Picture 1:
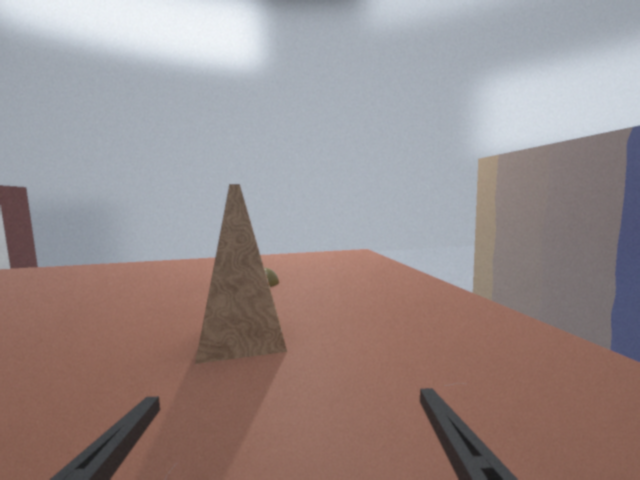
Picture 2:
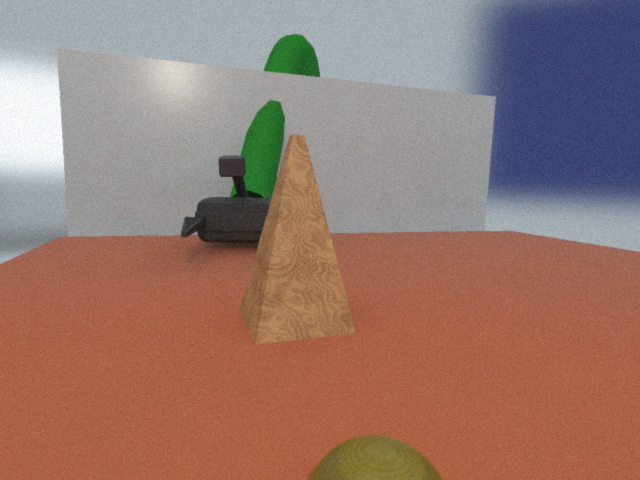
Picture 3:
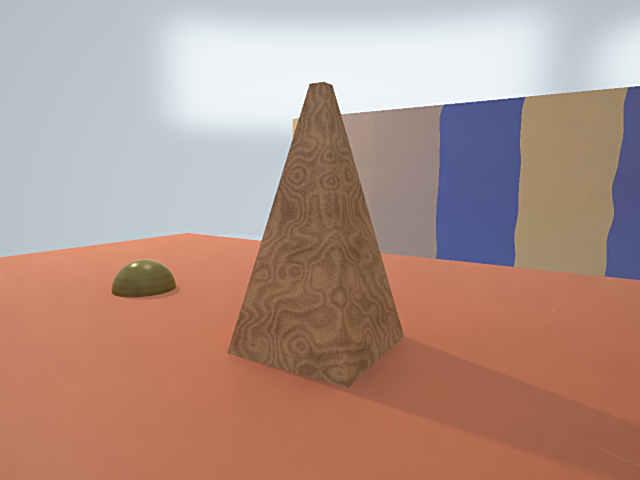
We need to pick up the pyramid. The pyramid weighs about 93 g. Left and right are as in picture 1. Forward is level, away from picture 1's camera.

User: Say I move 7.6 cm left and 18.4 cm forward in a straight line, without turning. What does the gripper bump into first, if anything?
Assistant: The pyramid
